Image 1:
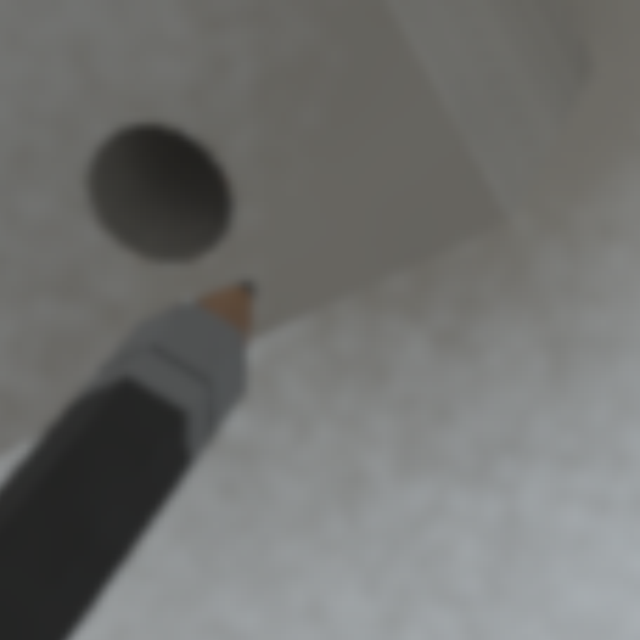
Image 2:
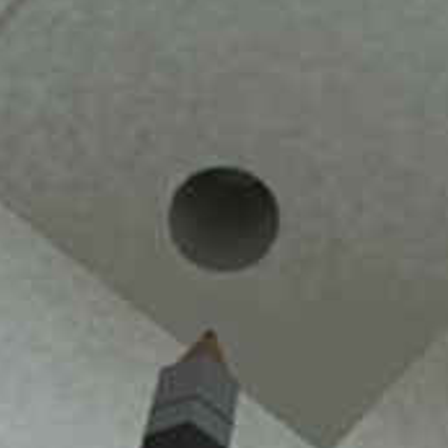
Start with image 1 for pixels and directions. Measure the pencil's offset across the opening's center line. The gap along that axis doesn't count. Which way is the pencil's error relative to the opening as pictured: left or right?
Right

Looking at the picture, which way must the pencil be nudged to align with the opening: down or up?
Up

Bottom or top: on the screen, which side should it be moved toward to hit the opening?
top
